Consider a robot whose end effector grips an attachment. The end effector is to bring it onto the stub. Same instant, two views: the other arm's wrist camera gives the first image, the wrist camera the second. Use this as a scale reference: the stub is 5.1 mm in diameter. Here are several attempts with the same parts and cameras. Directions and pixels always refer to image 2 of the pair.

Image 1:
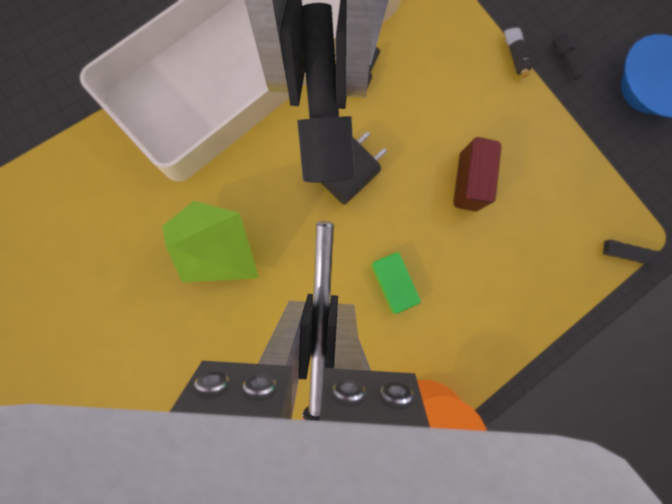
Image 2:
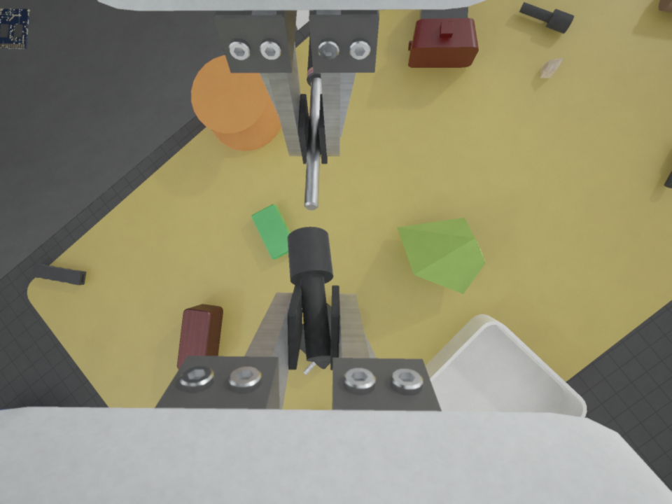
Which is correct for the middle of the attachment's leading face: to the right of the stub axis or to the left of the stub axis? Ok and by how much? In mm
Left, 0.6 mm

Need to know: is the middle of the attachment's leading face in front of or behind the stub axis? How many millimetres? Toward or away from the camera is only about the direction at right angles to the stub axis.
In front, 1.0 mm

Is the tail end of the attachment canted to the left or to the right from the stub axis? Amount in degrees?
Right, 7°

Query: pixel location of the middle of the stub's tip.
(311, 207)

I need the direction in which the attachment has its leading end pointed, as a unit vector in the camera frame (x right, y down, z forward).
[-0.12, -0.89, 0.44]

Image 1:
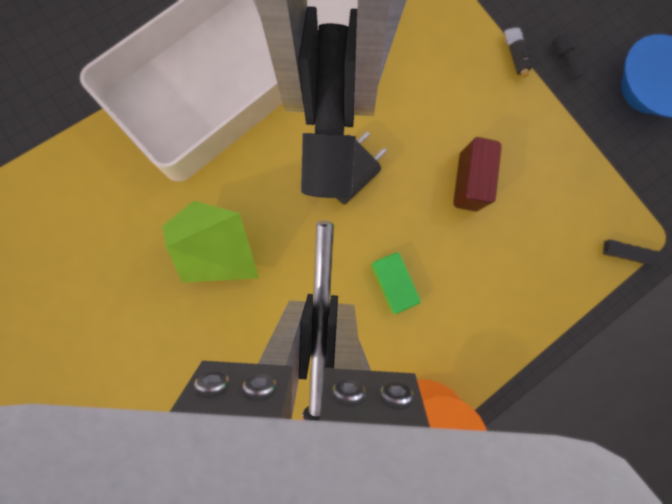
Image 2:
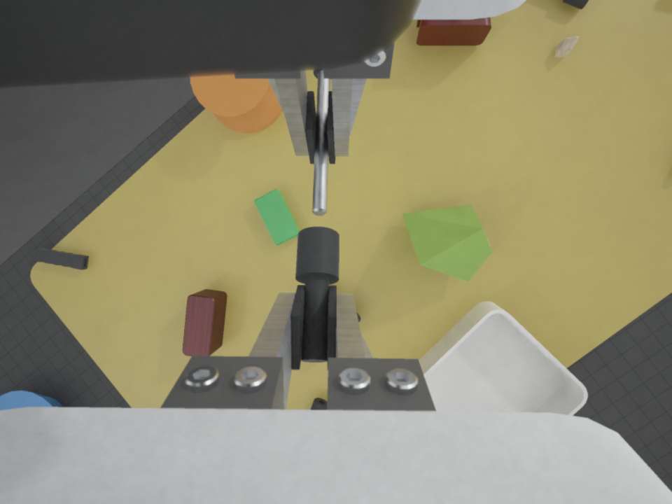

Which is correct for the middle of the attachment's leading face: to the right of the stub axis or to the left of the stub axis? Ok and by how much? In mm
0.0 mm

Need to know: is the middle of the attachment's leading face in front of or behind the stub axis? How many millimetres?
0.0 mm

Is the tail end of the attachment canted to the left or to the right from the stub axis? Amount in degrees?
0°

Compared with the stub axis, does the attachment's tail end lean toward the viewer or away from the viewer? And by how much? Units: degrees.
0°

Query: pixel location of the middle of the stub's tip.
(319, 213)

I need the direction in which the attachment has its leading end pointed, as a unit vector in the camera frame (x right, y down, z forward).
[0.01, -0.92, 0.39]

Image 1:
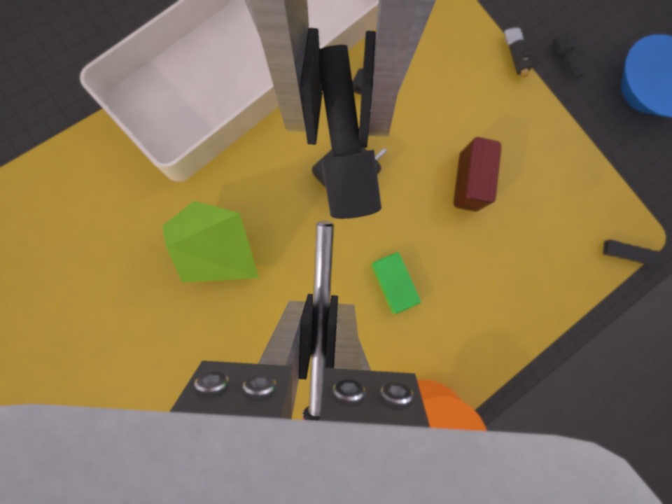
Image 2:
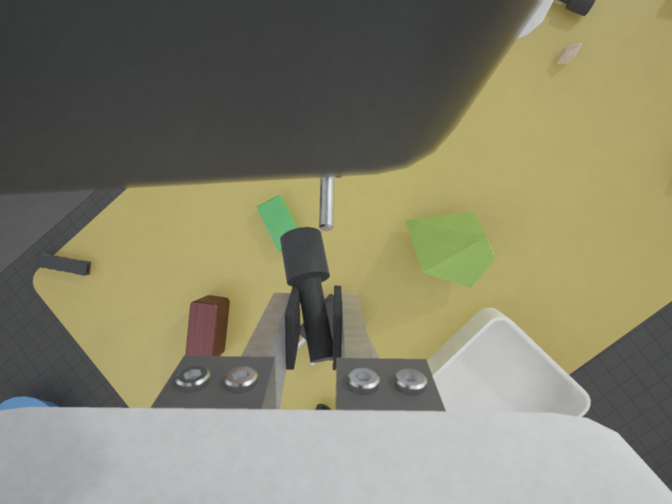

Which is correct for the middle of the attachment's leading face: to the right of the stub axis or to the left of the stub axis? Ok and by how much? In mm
Left, 8.3 mm

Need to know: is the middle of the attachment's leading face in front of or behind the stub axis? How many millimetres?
In front, 1.8 mm

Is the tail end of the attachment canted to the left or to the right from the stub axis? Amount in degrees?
Right, 12°

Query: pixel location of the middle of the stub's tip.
(326, 228)

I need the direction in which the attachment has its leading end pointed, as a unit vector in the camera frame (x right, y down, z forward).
[-0.20, -0.91, 0.37]

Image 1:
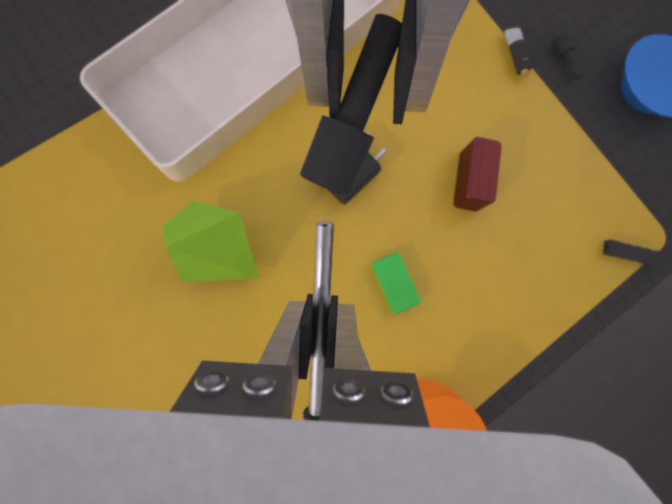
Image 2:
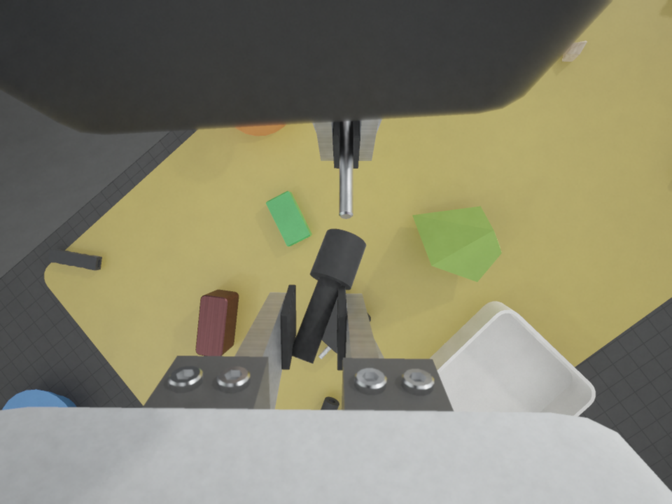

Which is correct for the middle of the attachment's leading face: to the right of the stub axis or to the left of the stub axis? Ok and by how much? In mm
Right, 0.2 mm

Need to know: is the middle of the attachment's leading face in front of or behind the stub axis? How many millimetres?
In front, 6.3 mm

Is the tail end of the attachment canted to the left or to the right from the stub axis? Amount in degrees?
Left, 19°

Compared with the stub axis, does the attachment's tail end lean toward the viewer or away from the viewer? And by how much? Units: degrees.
Away, 4°

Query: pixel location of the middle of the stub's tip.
(345, 216)

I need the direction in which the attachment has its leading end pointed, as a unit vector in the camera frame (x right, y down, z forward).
[0.34, -0.89, 0.31]

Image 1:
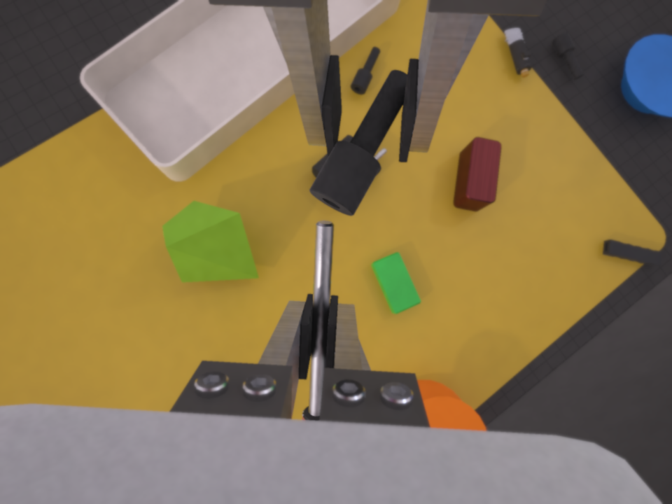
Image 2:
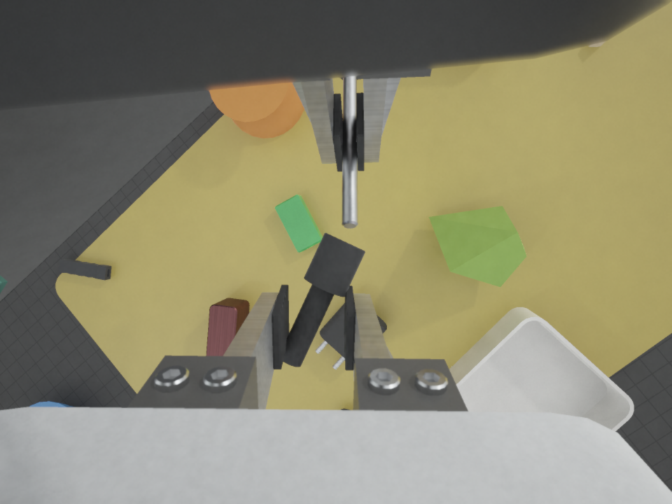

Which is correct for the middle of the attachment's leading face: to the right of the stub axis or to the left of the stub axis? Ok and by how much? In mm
Left, 1.4 mm

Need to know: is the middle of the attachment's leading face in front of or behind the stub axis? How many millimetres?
In front, 0.1 mm

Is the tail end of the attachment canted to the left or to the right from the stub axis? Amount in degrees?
Left, 25°

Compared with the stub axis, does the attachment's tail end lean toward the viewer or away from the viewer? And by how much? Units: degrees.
Away, 23°

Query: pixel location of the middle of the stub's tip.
(349, 226)

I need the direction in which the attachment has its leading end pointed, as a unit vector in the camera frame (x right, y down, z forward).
[0.42, -0.91, -0.01]

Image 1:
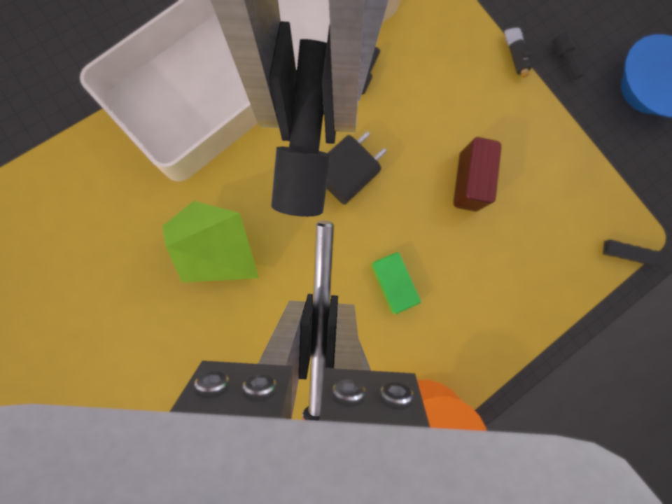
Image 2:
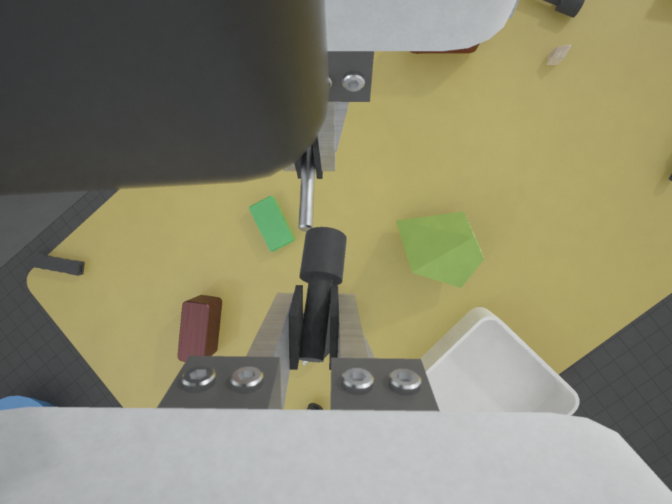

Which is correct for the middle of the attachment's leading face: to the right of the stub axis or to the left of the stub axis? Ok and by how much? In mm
Right, 7.1 mm

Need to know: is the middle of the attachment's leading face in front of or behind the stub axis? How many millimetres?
In front, 3.7 mm

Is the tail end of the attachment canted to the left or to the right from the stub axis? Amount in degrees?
Left, 5°

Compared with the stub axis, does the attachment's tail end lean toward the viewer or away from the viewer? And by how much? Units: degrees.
Toward, 1°

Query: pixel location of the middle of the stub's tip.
(305, 229)

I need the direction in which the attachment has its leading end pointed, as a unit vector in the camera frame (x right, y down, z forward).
[0.10, -0.90, 0.42]
